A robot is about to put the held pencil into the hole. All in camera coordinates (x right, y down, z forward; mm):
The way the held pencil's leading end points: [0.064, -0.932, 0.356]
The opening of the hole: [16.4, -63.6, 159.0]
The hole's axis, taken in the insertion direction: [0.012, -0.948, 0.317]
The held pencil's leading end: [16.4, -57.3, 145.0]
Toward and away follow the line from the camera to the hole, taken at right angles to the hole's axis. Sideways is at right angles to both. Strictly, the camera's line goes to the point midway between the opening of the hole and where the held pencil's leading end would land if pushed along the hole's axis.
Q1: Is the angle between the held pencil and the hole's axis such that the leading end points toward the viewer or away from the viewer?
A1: away
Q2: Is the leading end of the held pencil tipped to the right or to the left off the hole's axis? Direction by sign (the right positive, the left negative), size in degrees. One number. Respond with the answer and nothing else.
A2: 2.6
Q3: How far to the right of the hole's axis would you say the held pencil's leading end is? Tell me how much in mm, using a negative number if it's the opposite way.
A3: 1.4
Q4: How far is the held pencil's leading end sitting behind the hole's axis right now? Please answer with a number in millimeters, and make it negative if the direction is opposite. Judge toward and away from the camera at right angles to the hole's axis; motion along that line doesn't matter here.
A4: -11.1
